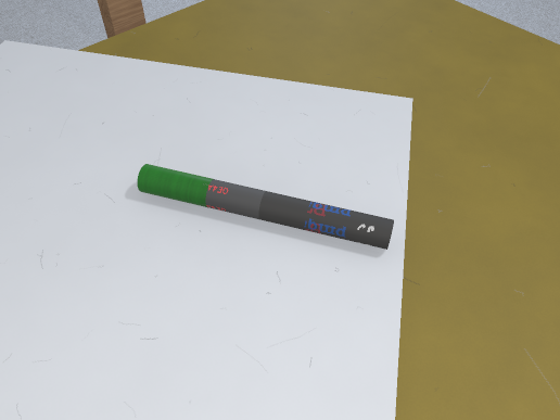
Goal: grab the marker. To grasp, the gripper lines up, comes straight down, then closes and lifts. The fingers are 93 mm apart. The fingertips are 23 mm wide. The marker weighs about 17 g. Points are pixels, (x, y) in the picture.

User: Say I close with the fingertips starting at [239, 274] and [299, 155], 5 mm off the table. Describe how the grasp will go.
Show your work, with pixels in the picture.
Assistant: Way in: clear.
The fingers overlap it by 11 mm from their tips.
Width at the pads: 16 mm
Once gripped, the pads press on it head-on.
Weight: about 17 g
Center of mass: [262, 205], 5 mm horizontally from the middle of where it's gripped
The pads can hold that.
Answer: It's held firmly, and lifts cleanly.
